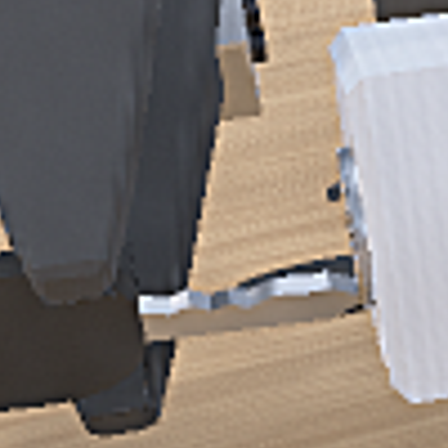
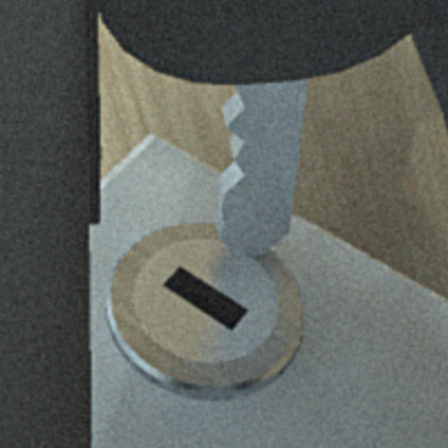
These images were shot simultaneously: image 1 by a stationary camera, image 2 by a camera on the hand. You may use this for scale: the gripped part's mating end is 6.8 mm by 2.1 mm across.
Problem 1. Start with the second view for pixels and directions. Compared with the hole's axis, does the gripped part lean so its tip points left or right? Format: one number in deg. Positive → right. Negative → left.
1

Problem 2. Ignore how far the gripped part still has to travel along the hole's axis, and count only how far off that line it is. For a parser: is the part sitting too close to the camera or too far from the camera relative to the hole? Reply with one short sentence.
It is too far from the camera.

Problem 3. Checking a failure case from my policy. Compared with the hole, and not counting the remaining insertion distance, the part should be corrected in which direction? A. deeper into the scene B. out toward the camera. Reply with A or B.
B

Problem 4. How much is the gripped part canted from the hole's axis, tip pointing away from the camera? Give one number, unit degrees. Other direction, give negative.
2

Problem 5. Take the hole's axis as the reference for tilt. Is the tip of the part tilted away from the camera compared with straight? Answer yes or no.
yes

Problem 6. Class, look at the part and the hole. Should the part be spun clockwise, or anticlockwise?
clockwise

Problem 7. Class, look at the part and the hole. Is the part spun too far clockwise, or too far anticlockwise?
anticlockwise

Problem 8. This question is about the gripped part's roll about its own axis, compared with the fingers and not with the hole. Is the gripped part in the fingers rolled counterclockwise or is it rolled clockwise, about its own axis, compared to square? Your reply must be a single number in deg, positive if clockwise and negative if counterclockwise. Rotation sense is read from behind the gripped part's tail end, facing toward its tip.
-3
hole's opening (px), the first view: (349,228)
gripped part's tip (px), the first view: (357,291)
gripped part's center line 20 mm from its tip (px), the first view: (169,314)
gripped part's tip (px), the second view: (248,246)
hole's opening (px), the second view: (205,297)
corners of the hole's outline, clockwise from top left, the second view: (179,265), (249,310), (231,332), (162,285)
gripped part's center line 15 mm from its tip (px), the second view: (257,136)
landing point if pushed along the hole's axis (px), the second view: (247,248)
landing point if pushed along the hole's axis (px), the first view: (359,290)

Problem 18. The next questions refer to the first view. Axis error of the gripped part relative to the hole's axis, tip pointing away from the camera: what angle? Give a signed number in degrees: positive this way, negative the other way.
0
